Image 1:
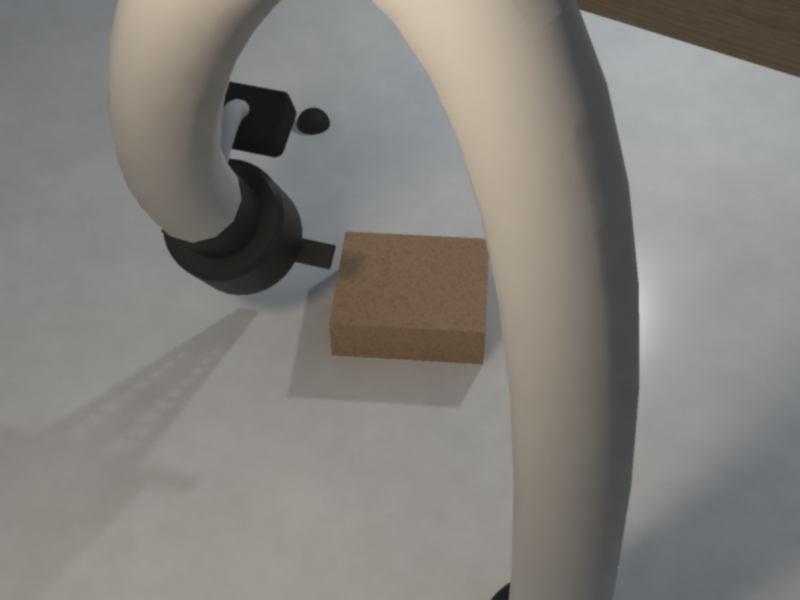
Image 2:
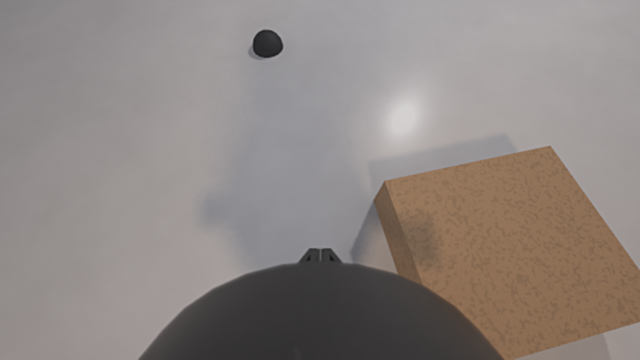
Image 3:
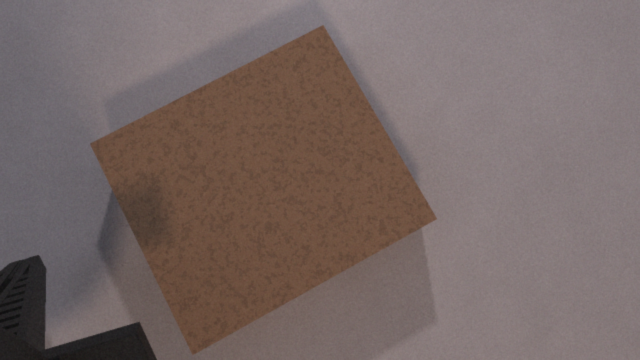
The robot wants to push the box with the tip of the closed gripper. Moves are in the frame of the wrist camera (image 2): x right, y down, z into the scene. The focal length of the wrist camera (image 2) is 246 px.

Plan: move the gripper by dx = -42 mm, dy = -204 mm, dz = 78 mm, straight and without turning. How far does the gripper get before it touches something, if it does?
All the way

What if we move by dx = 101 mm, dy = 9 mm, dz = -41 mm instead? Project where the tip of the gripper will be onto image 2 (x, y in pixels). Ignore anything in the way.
(562, 303)

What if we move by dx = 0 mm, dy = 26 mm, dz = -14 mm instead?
(320, 311)

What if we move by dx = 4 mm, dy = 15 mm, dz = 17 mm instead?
(326, 268)
